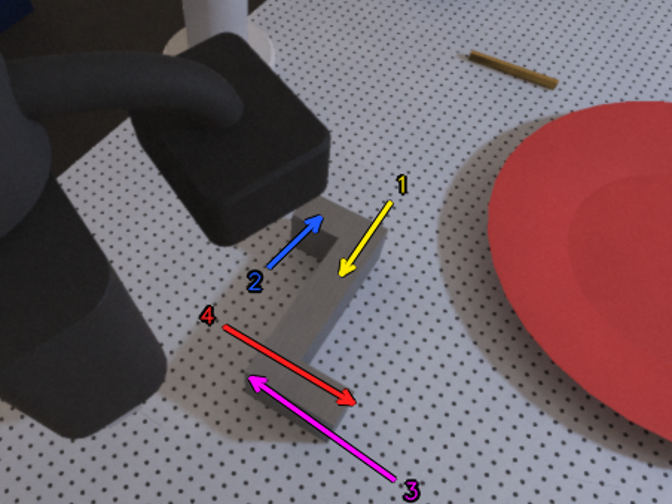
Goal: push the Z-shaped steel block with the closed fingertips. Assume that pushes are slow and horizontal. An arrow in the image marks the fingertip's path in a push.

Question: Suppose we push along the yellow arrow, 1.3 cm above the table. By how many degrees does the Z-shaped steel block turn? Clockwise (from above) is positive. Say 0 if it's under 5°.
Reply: 0
